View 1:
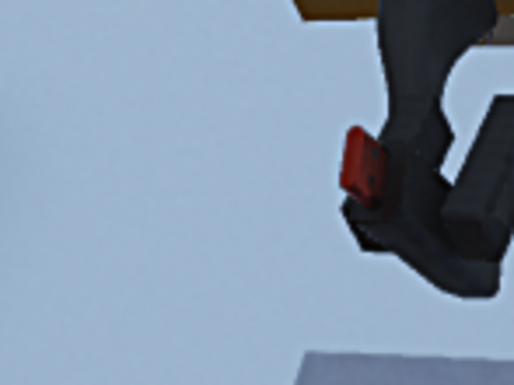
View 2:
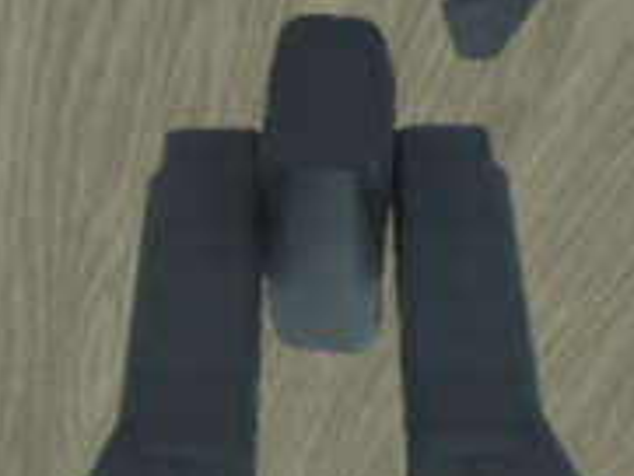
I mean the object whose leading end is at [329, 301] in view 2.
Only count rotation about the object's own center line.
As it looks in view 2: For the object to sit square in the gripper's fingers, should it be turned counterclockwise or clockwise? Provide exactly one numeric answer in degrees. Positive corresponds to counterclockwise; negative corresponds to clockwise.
6
